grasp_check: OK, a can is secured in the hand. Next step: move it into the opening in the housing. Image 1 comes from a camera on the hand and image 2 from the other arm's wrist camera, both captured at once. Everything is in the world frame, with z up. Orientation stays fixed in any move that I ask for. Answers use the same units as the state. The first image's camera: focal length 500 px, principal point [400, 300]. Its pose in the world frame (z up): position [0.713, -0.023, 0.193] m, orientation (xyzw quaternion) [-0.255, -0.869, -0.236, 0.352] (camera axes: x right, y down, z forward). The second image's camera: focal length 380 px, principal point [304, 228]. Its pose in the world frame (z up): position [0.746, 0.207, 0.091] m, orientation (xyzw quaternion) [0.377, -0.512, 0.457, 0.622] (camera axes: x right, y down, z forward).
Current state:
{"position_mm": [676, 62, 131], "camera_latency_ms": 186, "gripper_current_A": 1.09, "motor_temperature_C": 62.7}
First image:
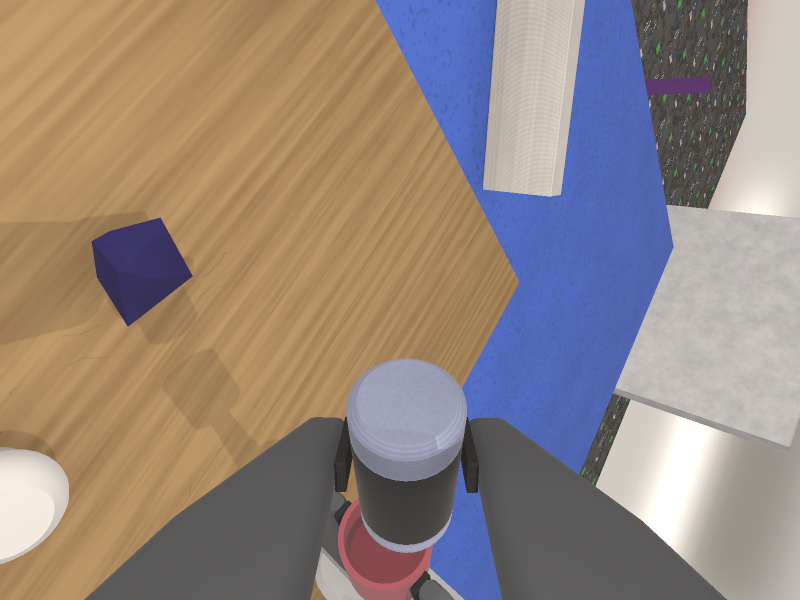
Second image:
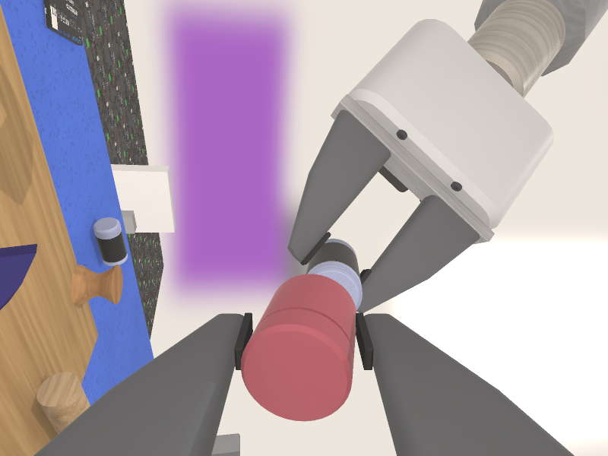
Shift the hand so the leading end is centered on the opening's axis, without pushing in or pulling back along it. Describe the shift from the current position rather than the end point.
[4, -1, -4]

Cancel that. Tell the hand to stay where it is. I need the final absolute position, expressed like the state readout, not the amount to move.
[676, 62, 131]
